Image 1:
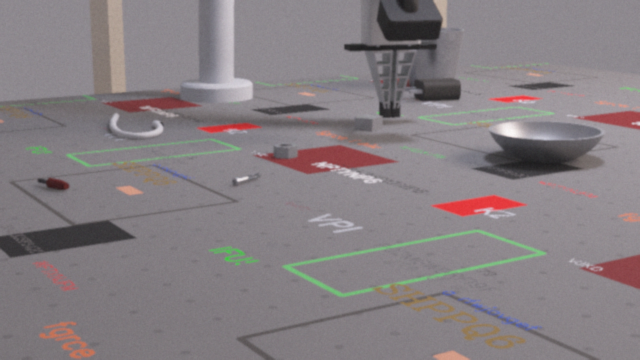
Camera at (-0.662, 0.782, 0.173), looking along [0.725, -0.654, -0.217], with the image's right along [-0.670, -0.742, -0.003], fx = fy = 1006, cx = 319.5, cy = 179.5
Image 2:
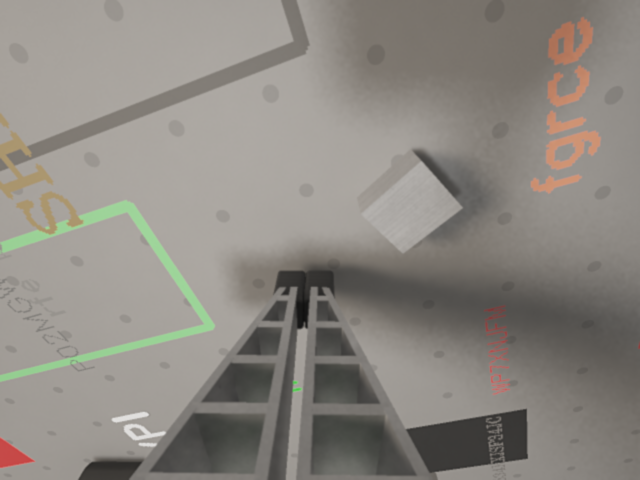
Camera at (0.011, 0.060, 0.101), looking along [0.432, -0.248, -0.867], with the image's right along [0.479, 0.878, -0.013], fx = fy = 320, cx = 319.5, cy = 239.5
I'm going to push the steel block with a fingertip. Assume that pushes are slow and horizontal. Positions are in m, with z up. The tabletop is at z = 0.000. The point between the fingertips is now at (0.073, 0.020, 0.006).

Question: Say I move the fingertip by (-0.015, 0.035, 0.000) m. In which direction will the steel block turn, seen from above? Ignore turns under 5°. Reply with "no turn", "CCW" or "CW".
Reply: CW

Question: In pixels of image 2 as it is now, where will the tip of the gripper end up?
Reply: (377, 210)

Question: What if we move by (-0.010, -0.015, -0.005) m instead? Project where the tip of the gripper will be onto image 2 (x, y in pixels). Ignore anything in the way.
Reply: (259, 272)
